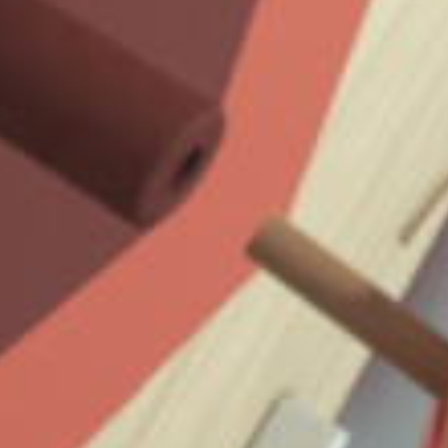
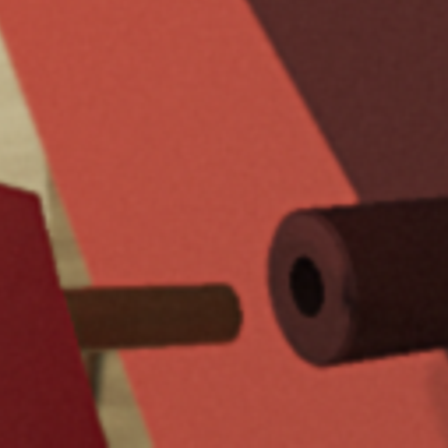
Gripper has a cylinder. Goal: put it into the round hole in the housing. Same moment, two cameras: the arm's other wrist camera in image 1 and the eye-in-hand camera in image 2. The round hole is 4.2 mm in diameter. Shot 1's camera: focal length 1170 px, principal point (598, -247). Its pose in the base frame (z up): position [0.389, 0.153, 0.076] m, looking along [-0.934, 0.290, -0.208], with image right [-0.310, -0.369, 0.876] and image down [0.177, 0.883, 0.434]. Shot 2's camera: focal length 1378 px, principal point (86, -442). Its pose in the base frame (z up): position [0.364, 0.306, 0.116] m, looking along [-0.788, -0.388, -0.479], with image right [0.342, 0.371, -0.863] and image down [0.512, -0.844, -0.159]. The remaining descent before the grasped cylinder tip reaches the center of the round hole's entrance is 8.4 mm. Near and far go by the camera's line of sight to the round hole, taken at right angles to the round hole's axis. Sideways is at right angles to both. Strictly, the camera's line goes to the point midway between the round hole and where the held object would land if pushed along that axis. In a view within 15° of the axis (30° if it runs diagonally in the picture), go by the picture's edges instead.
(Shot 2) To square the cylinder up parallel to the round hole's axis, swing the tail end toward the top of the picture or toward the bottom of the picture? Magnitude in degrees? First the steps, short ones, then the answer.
Leading end at (225, 313)
10 mm back along its center line: (113, 318)
If it were straight, that would be at (108, 328)
The difference has a component of 9.1 px toward the top of the picture
At about 16.45 px/mm, that's 9.1 / 16.45 = 0.6 mm
Its tail end leans asin(0.6 / 10) = 3° that way, so its leading end points toward the bottom of the picture
Answer: 3 degrees down

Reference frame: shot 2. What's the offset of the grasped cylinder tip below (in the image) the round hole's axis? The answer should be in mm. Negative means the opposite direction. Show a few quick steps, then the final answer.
Leading end at (225, 313), round hole at (306, 286)
Gap along the axis ≈ 8.4 mm
Pushed straight in, it lands at (315, 301)
Its miss has a component of 16.0 px toward the bottom of the picture
Scale that way ≈ 14.96 px/mm
Offset = 16.0 / 14.96 = 1.1 mm
Answer: 1.1

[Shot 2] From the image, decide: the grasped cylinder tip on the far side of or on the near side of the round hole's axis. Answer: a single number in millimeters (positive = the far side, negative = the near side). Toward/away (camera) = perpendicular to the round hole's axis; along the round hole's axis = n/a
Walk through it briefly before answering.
Shot 2: leading end at (225, 313), round hole at (306, 286)
Shot 1: leading end at (259, 233), round hole at (186, 169)
Let g be the gap along the axis, d the offset away from shot 2's camera, and s the offset downward in shot 2
s ≈ 1.1 mm
In shot 2 it looks 6.2 mm out along the axis: 0.79 g + 0.61 d = 6.2
In shot 1 it looks 1.0 mm across the axis (down is positive): -0.97 d + 0.23 s = 1.0
Solving: g = 8.4 mm, d = -0.8 mm
Answer: -0.8
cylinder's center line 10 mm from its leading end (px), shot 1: (360, 308)
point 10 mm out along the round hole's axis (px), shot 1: (286, 233)
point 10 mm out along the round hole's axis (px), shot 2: (199, 299)
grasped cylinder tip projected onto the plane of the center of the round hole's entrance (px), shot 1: (175, 179)
